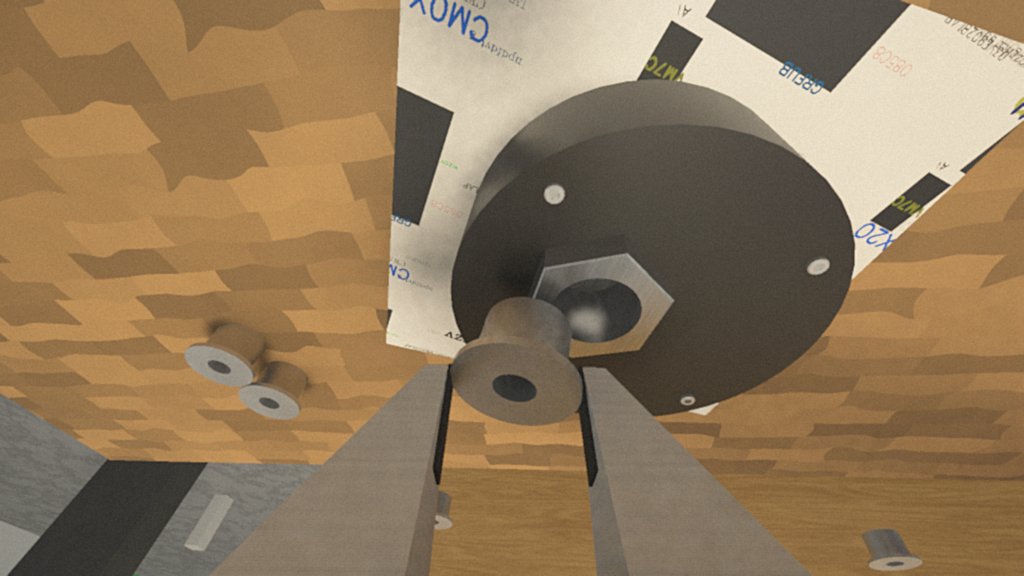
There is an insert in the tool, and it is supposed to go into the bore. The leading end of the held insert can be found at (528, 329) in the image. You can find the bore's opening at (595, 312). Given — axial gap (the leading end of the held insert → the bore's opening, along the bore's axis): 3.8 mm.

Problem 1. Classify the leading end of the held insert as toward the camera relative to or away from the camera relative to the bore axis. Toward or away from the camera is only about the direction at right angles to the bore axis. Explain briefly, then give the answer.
Leading end at (528, 329), bore at (595, 312)
Gap along the axis ≈ 3.8 mm
Pushed straight in, it lands at (529, 318)
Its miss has a component of 6.4 px away from the camera
Scale that way ≈ 2.83 px/mm
Offset = 6.4 / 2.83 = 2.3 mm
Final answer: away
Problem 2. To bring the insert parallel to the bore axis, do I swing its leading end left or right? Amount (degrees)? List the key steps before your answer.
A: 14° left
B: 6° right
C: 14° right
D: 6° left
Leading end at (528, 329)
10 mm back along its center line: (521, 360)
If it were straight, that would be at (525, 360)
The difference has a component of 4.6 px left
At about 4.27 px/mm, that's 4.6 / 4.27 = 1.1 mm
Its back end leans asin(1.1 / 10) = 6° that way, so its leading end points right
Final answer: D
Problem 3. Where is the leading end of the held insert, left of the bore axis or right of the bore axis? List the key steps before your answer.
Leading end at (528, 329), bore at (595, 312)
Gap along the axis ≈ 3.8 mm
Pushed straight in, it lands at (529, 318)
Its miss has a component of 66.3 px left
Scale that way ≈ 3.97 px/mm
Offset = 66.3 / 3.97 = 16.7 mm
Final answer: left
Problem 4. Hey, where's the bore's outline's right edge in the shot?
(641, 313)
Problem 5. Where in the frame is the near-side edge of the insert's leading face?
(525, 297)
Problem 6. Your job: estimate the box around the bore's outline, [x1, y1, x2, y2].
[551, 278, 641, 342]
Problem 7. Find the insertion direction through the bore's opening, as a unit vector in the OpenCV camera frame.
[0.09, -0.67, 0.74]
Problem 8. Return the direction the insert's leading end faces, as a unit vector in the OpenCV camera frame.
[0.19, -0.66, 0.72]
